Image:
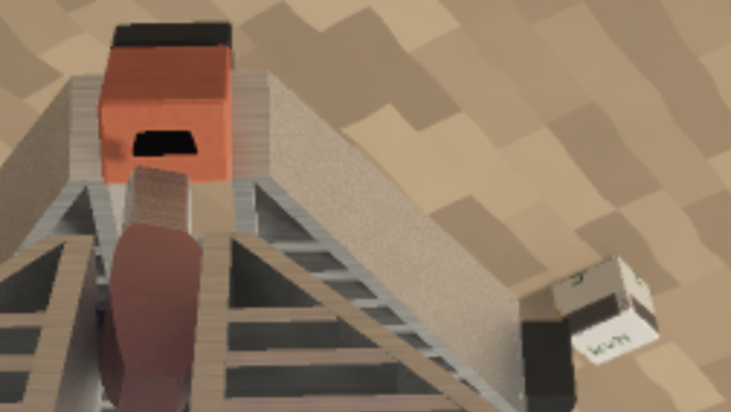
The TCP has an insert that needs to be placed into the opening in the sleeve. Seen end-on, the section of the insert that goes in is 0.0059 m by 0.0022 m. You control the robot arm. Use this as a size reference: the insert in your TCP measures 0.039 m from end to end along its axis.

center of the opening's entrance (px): (164,143)
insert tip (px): (160,180)
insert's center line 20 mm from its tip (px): (155,278)
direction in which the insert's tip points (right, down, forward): [-0.03, -0.49, 0.87]
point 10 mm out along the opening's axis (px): (158,187)
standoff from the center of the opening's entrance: 5.0 mm
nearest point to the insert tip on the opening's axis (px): (161,164)
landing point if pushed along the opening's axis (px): (163,158)
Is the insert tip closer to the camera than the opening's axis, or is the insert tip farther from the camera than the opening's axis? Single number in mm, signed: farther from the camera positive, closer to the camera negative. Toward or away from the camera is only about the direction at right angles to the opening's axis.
1.5
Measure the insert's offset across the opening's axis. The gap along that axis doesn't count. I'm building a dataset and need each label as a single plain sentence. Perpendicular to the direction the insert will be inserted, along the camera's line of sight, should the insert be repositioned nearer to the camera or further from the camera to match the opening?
It should be repositioned nearer to the camera.
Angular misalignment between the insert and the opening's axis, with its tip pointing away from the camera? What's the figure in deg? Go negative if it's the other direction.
1
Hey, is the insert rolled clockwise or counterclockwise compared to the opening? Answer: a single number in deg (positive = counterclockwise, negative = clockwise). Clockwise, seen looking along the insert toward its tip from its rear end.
-13
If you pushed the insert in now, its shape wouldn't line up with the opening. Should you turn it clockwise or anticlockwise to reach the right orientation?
Turn it anticlockwise.
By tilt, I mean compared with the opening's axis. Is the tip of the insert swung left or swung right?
It's swung left.
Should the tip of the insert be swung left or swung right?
It should be swung right.
